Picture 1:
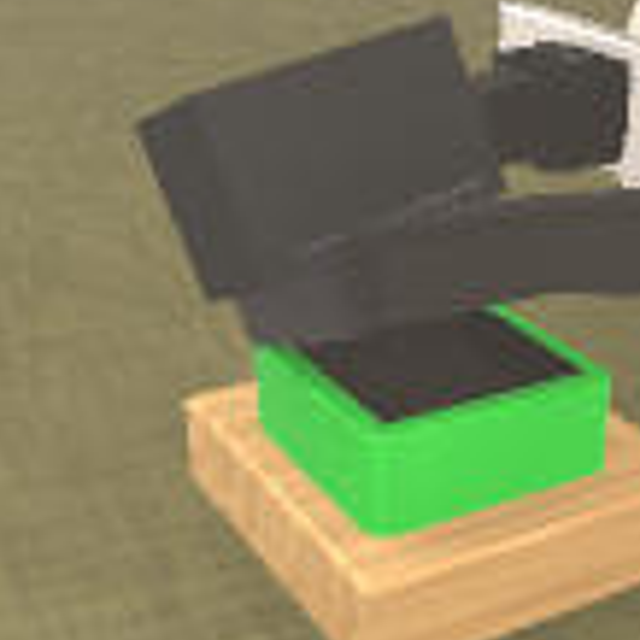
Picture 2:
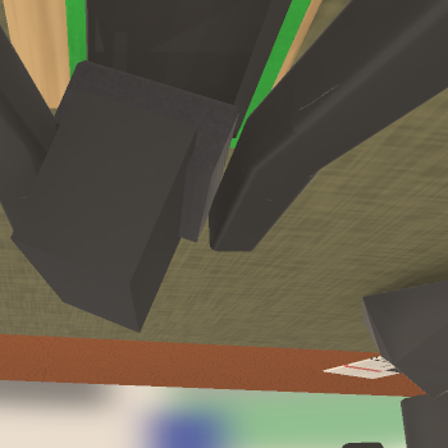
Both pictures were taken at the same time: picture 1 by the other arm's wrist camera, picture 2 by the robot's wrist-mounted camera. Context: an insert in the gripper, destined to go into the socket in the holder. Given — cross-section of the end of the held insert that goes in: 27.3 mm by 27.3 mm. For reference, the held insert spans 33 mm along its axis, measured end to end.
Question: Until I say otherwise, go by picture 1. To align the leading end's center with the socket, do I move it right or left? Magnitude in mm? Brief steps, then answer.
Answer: Leading end at (383, 307), socket at (429, 352)
Gap along the axis ≈ 7.2 mm
Pushed straight in, it lands at (383, 356)
Its miss has a component of 45.7 px left
Scale that way ≈ 7.33 px/mm
Offset = 45.7 / 7.33 = 6.2 mm
Final answer: Right, 6.2 mm

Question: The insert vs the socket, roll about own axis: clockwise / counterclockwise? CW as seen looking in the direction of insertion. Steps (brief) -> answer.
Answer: Across its leading end, its midline runs from (302, 344) to (457, 273)
Matched to the socket, that would run from (298, 344) to (462, 273)
So it's rolled about 6° counterclockwise
Final answer: Counterclockwise

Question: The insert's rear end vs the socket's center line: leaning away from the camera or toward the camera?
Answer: Away

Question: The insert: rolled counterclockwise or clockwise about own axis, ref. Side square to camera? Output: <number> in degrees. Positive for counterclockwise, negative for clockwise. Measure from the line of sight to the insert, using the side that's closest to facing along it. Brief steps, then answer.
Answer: Across its leading end, its midline runs from (302, 344) to (457, 273)
Square to the camera, that would run from (291, 341) to (473, 273)
So it's rolled about 29° counterclockwise
Final answer: 29

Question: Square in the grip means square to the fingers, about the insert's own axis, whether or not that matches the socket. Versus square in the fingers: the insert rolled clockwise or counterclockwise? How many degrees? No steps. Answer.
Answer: Counterclockwise, 8°

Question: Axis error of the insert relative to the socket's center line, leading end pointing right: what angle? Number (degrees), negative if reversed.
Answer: 20

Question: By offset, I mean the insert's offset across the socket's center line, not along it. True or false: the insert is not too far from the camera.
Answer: True

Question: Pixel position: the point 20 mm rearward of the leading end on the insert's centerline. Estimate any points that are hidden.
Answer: (329, 165)

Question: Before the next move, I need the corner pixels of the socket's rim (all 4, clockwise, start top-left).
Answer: (277, 334), (465, 294), (587, 371), (383, 425)

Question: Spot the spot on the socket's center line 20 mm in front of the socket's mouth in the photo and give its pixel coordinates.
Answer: (430, 213)

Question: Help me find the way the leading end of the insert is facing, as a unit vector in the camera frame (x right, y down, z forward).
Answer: [0.33, 0.92, 0.20]

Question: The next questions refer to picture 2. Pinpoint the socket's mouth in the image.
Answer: (174, 72)

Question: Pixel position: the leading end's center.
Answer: (158, 133)

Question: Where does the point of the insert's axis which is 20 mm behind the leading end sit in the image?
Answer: (116, 231)

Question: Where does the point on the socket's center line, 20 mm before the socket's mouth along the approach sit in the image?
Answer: (176, 171)

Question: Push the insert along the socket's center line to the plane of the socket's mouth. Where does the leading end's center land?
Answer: (158, 100)

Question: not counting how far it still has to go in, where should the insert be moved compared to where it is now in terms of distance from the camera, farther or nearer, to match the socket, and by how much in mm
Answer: nearer, 5.6 mm

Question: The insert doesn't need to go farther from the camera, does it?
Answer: No, it doesn't.
